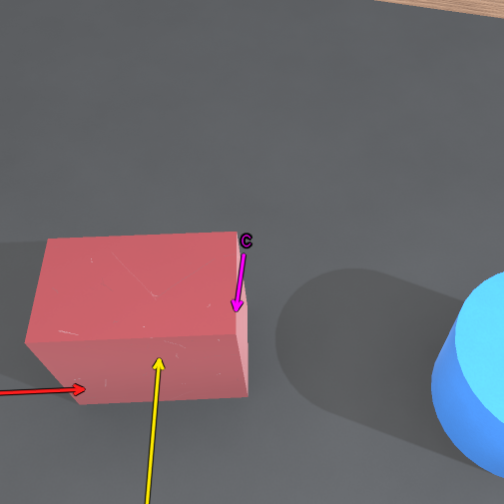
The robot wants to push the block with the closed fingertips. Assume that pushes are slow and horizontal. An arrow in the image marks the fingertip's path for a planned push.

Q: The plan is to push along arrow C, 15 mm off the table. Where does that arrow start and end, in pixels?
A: From [243, 254] to [236, 309]

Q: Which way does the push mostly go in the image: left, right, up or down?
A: down

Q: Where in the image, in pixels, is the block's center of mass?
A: [153, 322]

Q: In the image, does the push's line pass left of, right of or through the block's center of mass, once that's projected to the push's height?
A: Right of it

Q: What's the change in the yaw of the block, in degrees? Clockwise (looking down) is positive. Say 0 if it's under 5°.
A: 21
